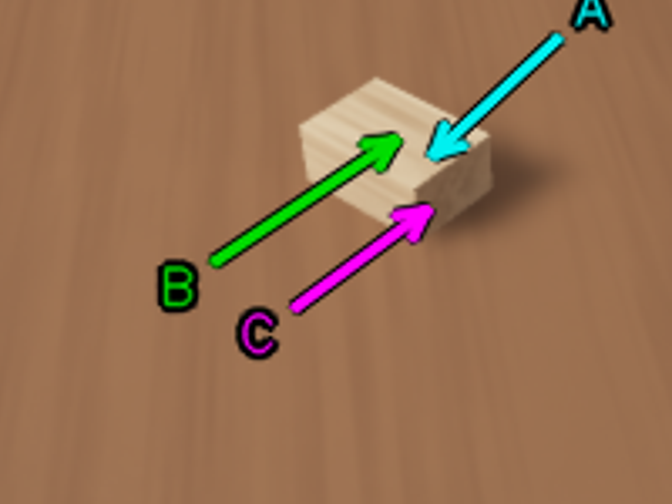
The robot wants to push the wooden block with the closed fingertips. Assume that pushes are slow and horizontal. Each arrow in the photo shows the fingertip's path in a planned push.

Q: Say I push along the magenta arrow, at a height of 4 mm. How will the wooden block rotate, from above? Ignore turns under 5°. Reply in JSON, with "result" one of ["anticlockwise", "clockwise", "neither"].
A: {"result": "anticlockwise"}

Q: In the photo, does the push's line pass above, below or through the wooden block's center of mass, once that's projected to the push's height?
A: Below it

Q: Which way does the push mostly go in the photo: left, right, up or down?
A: right

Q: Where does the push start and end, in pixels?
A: From (295, 307) to (426, 210)
